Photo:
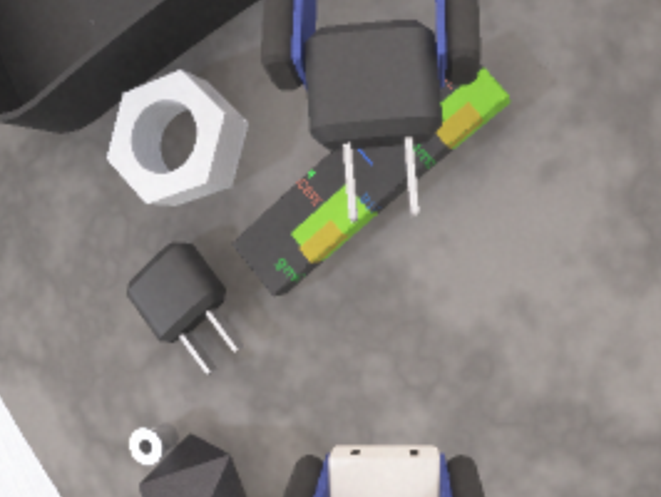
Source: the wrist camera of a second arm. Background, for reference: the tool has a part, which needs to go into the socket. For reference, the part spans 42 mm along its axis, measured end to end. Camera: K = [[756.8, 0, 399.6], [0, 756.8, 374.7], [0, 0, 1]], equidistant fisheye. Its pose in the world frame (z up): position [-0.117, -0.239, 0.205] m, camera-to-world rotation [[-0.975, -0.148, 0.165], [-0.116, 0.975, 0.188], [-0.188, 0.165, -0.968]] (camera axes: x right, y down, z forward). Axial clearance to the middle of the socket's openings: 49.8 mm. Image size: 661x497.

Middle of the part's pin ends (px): [384, 218]
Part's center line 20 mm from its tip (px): [376, 125]
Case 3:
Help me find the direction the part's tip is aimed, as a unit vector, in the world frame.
[-0.21, 0.98, 0.05]
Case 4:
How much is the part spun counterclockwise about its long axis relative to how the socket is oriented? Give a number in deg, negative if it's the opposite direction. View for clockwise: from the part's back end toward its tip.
0
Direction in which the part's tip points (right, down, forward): [0.08, 0.99, 0.10]
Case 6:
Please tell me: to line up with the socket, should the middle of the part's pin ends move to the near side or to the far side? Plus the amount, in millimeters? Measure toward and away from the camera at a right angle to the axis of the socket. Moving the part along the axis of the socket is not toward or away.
Can't tell exactly from this view: probably between 1 mm to the far side and 14 mm to the far side. I'd look again from closer, or from another side.
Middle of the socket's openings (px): [384, 452]
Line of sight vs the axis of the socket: 80°
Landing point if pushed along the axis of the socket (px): [384, 456]
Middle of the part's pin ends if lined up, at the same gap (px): [384, 221]
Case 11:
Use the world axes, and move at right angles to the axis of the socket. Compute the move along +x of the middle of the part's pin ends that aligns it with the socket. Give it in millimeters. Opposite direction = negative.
1
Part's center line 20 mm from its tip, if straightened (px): [384, 126]
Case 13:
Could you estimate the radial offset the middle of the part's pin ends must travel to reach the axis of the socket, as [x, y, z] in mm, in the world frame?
[0.8, 0.5, -4.2]
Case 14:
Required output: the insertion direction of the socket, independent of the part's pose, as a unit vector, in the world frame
[-0.13, 0.99, 0.09]
